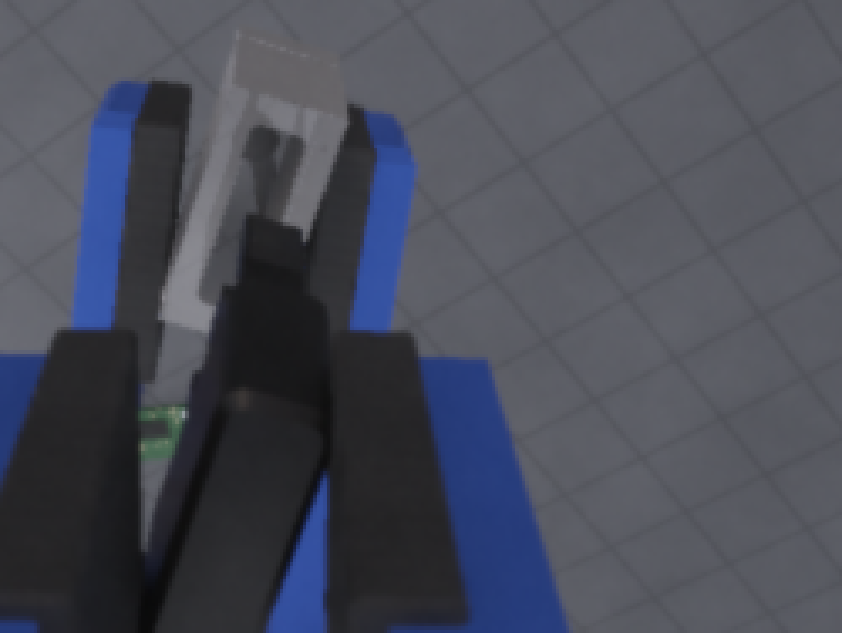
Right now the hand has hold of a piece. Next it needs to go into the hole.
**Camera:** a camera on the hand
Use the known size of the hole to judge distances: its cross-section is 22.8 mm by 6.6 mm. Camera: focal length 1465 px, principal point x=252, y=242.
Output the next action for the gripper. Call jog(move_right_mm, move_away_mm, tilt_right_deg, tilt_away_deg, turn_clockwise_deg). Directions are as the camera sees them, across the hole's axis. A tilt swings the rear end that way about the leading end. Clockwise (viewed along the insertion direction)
jog(0.0, -0.1, 0, 0, 0)

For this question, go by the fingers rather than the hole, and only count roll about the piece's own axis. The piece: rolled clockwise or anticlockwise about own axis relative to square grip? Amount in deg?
17° clockwise
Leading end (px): x=244, y=310
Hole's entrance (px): x=250, y=222
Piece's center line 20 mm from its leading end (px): x=238, y=402
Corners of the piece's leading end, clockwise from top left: x=246, y=211, x=303, y=229, x=242, y=403, x=188, y=387
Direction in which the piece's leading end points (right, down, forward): [0.02, -0.35, 0.94]
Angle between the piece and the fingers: 0°
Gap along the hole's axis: 25.3 mm
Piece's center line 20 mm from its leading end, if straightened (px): x=238, y=402
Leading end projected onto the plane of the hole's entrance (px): x=250, y=223
